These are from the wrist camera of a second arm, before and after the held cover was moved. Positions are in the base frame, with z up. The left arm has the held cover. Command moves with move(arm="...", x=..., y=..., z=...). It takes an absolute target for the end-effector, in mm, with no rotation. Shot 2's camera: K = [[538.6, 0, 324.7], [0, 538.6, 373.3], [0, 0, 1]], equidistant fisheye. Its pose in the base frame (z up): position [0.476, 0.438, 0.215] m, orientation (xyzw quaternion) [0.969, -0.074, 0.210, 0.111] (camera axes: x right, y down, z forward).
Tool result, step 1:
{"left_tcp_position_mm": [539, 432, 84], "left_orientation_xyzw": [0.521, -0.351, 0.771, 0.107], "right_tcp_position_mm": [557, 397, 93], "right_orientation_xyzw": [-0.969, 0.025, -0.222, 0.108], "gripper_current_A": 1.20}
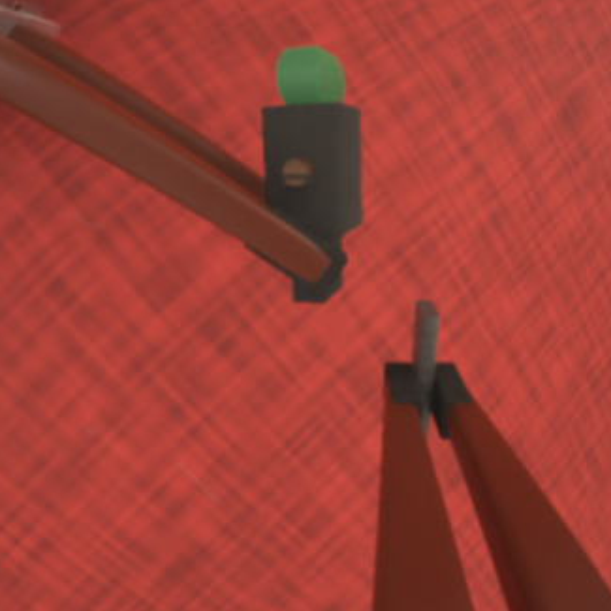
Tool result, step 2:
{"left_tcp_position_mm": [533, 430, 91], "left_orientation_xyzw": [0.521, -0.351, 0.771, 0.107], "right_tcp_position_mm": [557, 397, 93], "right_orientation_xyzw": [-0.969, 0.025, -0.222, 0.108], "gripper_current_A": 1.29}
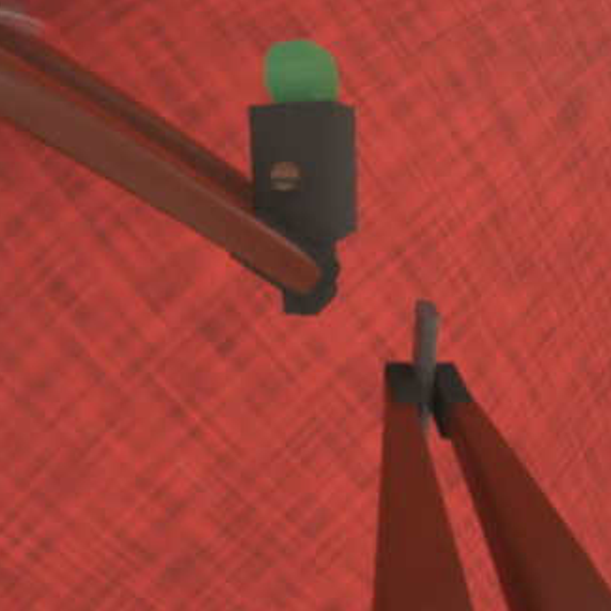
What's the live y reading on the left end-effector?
430 mm
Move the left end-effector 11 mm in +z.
move(arm="left", x=533, y=430, z=102)
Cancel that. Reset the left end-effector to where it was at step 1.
move(arm="left", x=539, y=432, z=84)
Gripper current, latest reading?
1.29 A
